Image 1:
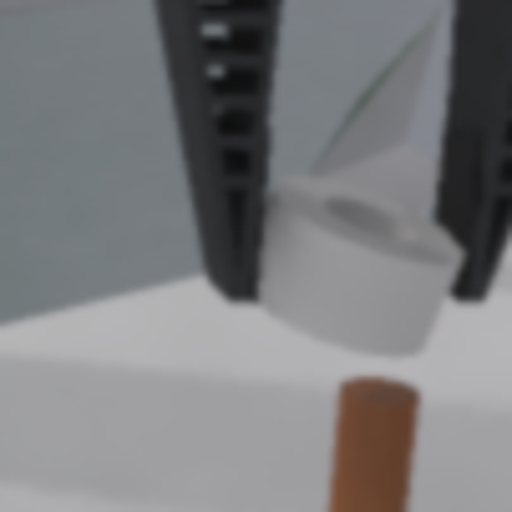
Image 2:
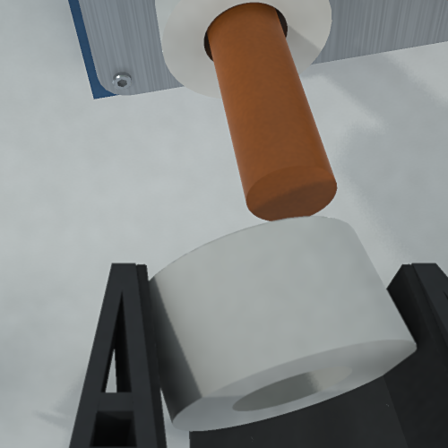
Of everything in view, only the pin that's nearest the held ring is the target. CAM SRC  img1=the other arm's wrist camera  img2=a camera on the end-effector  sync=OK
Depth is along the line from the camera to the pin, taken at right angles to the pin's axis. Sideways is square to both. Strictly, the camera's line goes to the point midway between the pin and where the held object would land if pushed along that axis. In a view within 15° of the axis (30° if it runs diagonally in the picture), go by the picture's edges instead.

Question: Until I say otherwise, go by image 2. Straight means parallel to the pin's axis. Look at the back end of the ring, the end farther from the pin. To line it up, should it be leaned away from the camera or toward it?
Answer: Toward it
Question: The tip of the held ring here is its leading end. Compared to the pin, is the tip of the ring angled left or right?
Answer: Left.
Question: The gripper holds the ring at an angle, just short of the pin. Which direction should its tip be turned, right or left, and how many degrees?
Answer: Right, 10 degrees
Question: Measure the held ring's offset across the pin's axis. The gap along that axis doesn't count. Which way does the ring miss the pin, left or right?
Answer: left
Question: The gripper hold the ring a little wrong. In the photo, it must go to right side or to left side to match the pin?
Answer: Right side
